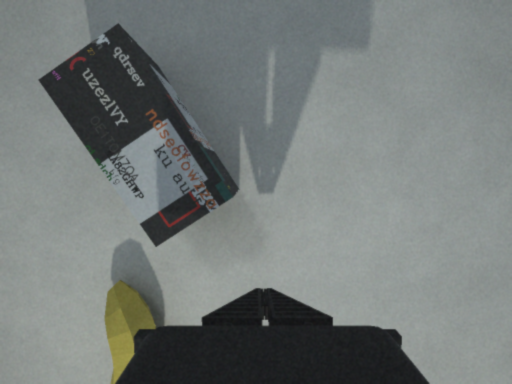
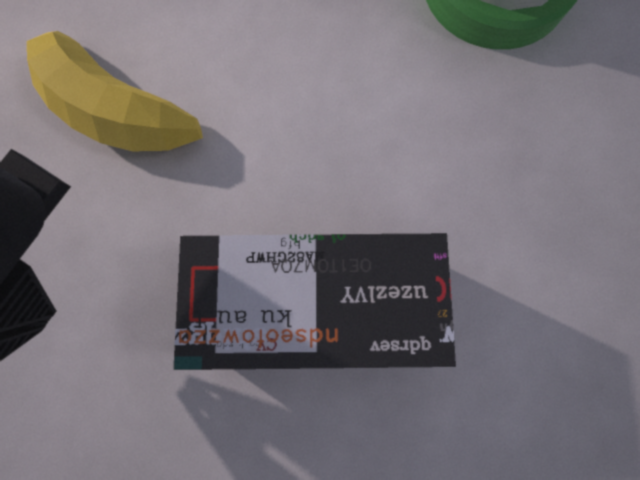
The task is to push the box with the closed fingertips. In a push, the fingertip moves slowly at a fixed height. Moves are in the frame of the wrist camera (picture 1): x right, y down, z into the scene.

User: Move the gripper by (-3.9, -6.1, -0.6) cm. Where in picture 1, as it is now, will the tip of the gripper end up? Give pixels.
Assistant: (201, 200)

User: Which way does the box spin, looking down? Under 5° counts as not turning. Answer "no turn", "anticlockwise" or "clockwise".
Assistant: no turn

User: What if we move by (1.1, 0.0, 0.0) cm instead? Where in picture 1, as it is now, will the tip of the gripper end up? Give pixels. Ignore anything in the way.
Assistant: (280, 294)

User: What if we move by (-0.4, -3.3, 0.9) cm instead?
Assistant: (256, 241)

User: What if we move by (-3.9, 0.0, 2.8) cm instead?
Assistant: (210, 279)
